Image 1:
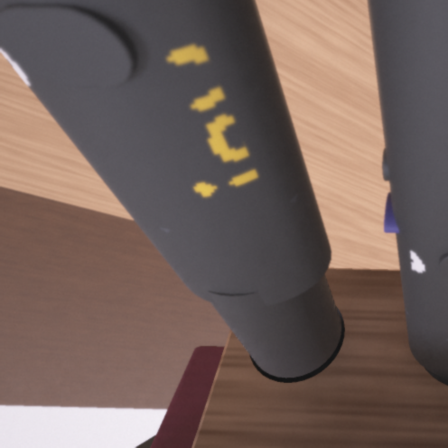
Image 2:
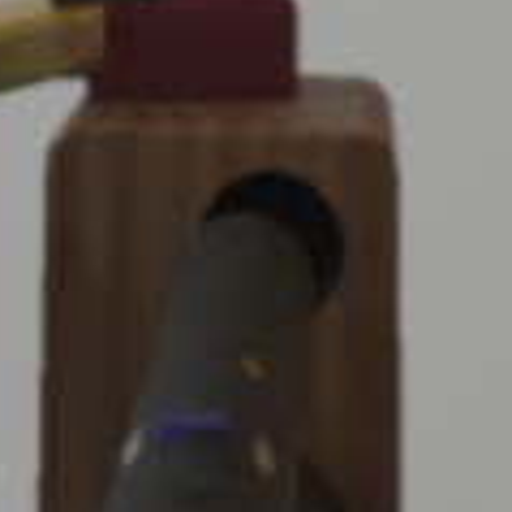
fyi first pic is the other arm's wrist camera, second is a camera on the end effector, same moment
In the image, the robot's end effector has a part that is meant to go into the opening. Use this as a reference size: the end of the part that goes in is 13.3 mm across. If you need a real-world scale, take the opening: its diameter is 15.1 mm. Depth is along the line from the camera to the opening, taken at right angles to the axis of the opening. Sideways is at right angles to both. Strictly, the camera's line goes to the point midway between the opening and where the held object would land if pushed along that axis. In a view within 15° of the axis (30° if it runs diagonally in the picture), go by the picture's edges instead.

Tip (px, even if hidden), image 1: [297, 334]
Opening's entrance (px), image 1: [297, 335]
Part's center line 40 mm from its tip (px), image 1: [189, 130]
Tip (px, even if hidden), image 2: [246, 281]
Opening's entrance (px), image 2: [271, 247]
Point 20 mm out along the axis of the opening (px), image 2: [259, 324]
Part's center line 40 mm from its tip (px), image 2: [209, 481]
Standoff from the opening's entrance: 5.1 mm
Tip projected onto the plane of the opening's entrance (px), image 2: [249, 263]
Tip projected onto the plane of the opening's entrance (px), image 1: [304, 348]

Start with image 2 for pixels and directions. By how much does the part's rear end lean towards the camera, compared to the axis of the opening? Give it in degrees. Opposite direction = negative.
0

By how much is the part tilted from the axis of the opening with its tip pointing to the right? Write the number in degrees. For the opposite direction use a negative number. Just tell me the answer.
0

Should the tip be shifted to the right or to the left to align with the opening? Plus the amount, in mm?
Right, 1.9 mm

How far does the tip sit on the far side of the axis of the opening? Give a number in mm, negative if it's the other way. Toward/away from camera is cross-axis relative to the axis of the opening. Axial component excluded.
2.0

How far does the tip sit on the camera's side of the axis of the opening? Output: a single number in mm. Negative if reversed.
-2.0
